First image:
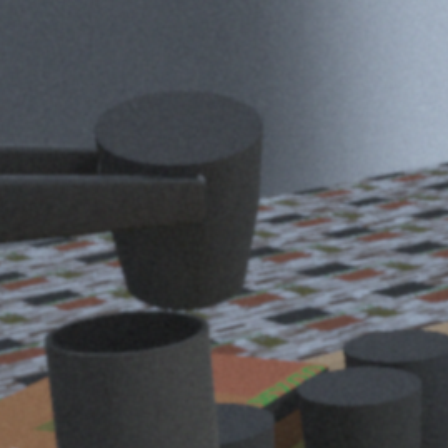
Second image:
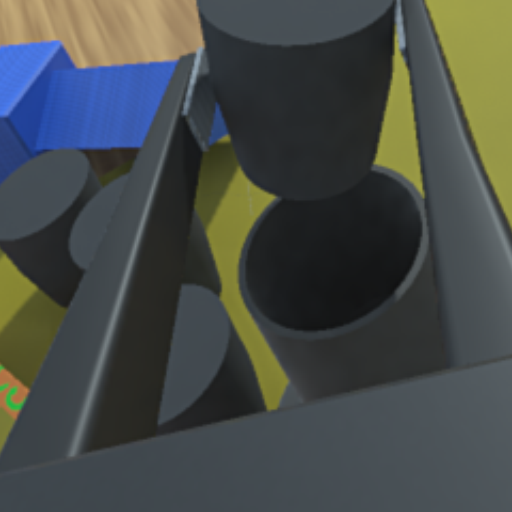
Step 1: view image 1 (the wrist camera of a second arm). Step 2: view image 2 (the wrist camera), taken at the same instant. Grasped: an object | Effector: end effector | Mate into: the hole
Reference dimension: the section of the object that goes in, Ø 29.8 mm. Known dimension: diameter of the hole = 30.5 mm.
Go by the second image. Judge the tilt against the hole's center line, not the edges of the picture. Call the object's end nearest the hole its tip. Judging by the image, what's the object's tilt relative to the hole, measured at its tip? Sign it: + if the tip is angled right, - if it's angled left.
-17°
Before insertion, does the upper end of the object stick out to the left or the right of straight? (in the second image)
right
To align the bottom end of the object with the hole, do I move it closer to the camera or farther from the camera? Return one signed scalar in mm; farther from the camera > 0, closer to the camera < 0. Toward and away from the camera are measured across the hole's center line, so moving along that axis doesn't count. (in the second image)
-12.2
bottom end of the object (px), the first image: [185, 278]
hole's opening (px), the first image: [126, 331]
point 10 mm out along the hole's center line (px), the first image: [121, 282]
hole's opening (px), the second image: [331, 243]
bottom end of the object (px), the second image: [306, 146]
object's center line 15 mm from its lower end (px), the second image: [302, 75]
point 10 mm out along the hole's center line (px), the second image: [309, 200]
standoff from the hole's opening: 9.3 mm
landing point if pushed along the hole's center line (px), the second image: [325, 184]
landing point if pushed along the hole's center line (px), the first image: [189, 323]
